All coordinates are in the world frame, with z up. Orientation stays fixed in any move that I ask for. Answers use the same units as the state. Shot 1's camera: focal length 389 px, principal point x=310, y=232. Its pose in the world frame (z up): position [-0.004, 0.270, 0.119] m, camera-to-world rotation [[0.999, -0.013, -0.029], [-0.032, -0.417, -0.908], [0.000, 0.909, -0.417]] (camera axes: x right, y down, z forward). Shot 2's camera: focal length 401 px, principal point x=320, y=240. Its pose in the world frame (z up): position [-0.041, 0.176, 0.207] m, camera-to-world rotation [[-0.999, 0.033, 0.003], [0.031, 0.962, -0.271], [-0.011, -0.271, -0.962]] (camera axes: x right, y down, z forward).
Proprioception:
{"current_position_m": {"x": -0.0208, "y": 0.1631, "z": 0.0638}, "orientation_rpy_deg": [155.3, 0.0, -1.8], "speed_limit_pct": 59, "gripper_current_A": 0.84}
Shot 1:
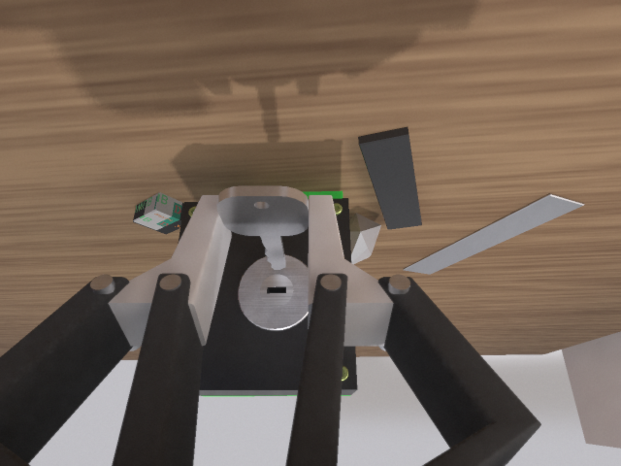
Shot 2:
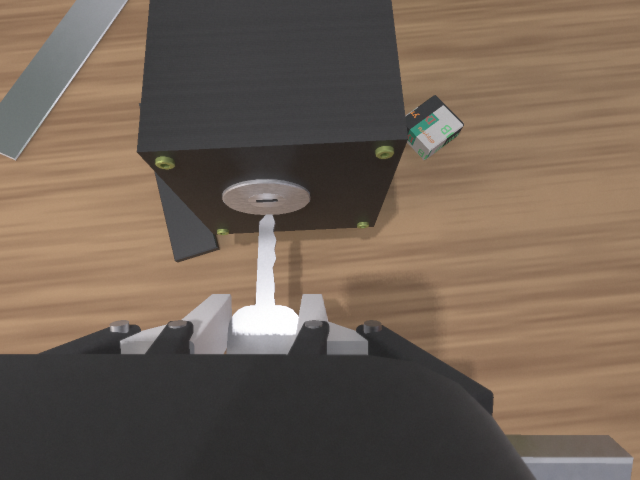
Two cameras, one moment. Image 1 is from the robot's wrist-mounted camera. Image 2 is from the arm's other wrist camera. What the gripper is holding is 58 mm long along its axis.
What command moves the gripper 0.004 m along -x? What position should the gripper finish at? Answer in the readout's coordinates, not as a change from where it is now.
{"x": -0.0248, "y": 0.1631, "z": 0.0638}
